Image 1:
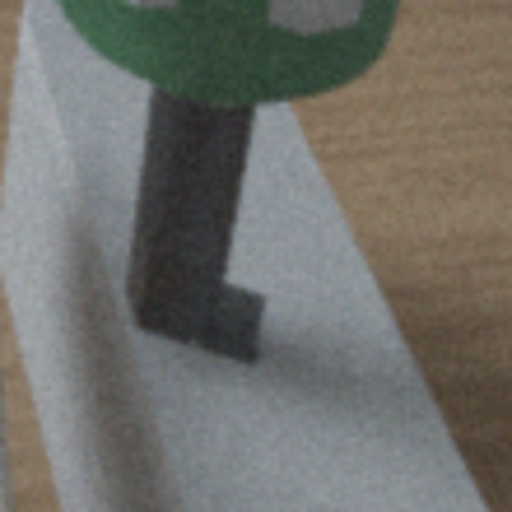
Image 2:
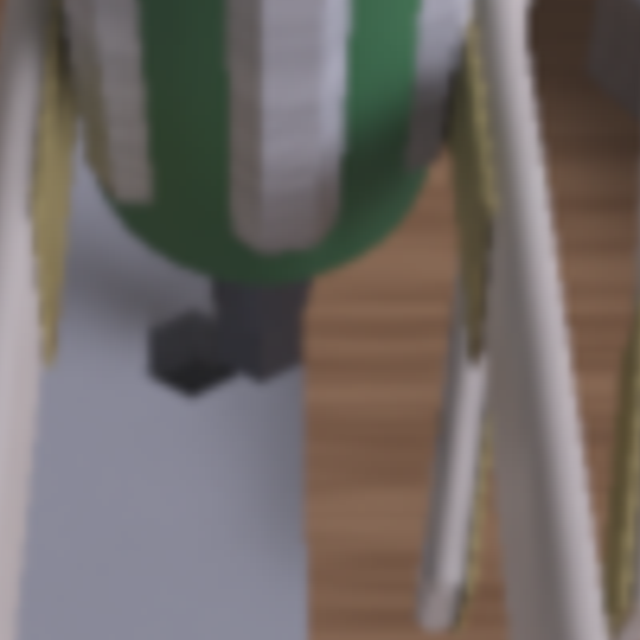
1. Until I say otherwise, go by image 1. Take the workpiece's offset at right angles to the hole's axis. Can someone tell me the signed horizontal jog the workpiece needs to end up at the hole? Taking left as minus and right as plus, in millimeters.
+5.2 mm

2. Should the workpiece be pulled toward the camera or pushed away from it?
pushed

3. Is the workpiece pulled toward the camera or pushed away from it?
pulled

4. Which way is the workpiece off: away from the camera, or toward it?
toward

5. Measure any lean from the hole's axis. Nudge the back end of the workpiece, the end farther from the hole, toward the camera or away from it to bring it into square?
Toward the camera

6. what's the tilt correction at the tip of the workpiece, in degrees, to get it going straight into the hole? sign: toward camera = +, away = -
-2°

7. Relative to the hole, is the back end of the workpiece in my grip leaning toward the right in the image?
No

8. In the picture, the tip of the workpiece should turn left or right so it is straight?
left
